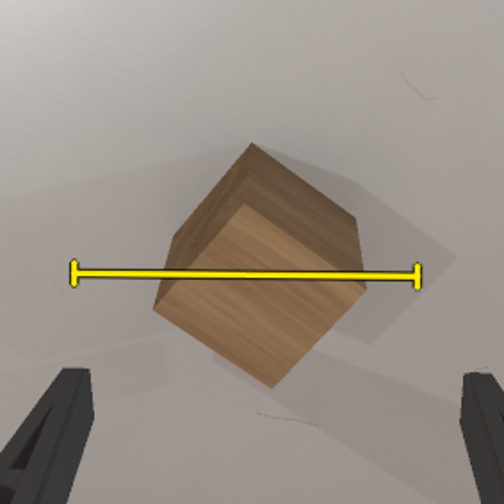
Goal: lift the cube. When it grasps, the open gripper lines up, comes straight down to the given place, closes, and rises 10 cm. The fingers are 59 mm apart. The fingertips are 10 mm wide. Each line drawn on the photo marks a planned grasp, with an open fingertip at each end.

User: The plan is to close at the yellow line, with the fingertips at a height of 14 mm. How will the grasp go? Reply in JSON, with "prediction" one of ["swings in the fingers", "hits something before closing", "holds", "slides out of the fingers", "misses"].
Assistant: {"prediction": "holds"}
